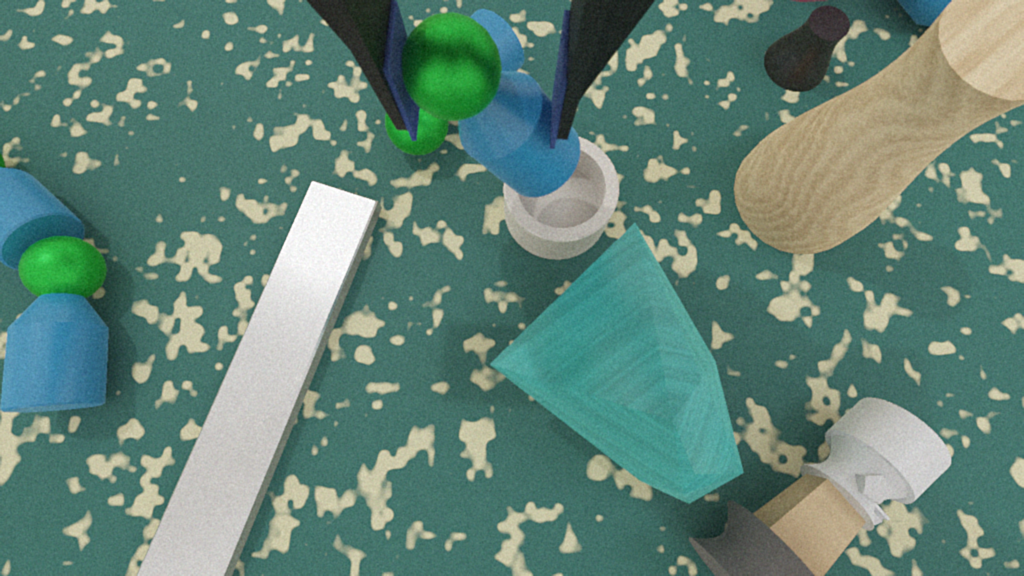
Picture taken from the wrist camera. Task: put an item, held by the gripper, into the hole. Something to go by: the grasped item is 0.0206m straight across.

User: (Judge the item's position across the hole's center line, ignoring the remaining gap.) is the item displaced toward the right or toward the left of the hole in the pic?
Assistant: toward the left
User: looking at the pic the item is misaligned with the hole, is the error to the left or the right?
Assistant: to the left
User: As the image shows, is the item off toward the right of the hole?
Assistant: No
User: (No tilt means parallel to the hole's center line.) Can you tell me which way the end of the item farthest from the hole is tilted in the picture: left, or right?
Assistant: Left
